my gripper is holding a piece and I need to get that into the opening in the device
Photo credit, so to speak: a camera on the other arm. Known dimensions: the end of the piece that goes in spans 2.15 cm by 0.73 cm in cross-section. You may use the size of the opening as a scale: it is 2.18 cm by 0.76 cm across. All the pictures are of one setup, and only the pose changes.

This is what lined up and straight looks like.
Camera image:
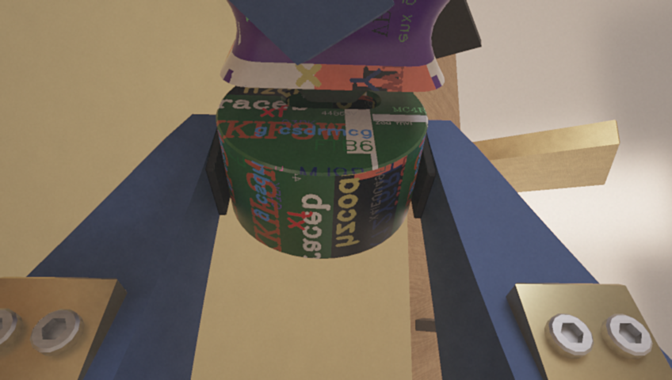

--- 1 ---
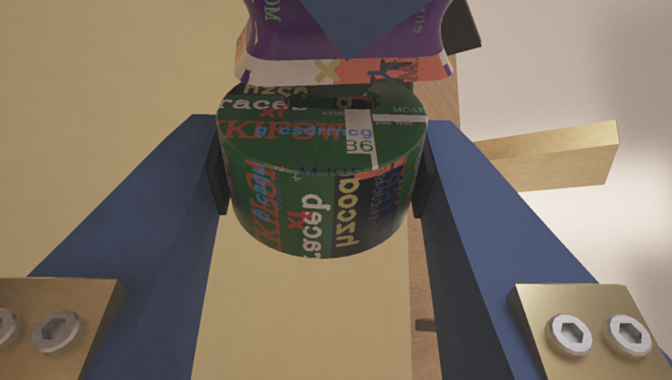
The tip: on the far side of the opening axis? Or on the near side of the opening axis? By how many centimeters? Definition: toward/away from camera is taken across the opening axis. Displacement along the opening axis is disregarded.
Far side, 0.2 cm
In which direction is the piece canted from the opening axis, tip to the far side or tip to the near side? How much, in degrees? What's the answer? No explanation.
0°
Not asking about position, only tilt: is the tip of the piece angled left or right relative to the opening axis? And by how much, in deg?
0°
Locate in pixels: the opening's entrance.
(331, 98)
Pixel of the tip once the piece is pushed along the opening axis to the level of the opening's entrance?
(338, 95)
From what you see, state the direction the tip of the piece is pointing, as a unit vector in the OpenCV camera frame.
[-0.04, 0.74, 0.67]

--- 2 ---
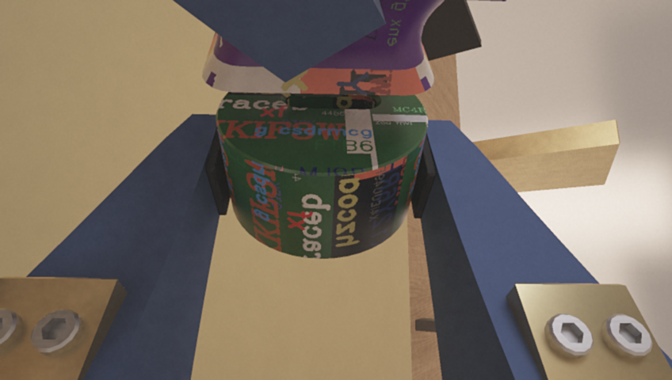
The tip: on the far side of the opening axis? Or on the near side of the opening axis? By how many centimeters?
Near side, 0.1 cm
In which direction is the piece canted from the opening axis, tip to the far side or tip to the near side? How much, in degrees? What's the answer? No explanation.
Far side, 7°
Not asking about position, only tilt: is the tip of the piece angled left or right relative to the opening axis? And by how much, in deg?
Left, 1°
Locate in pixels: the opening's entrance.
(331, 98)
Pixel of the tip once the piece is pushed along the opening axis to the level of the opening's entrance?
(318, 100)
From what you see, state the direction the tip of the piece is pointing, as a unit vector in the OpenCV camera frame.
[-0.05, 0.65, 0.76]

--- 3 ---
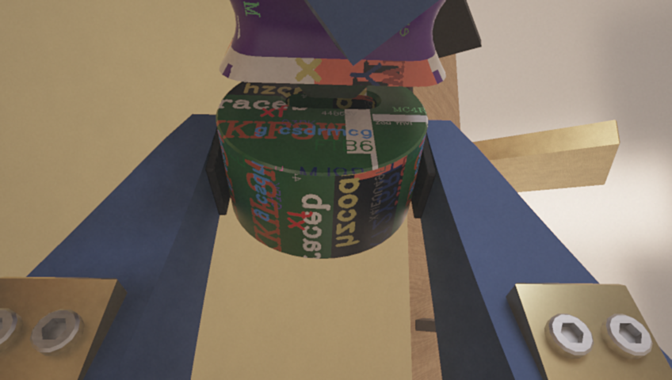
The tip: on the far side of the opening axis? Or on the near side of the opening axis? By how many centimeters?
0.0 cm
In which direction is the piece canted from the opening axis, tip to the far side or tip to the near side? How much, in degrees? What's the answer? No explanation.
0°
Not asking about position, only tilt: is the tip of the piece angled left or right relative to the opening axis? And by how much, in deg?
0°
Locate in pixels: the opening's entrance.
(331, 98)
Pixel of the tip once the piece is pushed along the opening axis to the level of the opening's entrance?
(331, 98)
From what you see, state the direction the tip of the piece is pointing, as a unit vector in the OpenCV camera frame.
[-0.04, 0.74, 0.67]

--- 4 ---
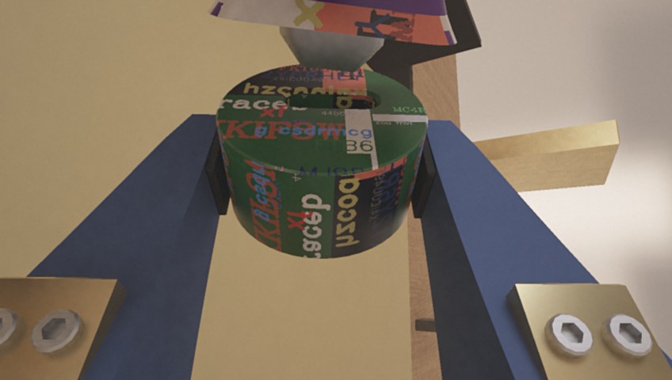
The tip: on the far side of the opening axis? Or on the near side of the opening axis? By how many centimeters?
Near side, 0.3 cm
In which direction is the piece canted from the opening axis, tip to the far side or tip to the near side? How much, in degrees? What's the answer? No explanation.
Near side, 9°
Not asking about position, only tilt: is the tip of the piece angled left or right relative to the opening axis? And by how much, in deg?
Left, 5°
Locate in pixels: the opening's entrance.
(331, 98)
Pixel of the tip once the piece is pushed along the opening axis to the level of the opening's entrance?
(327, 105)
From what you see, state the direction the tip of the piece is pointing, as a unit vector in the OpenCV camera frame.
[-0.12, 0.84, 0.53]
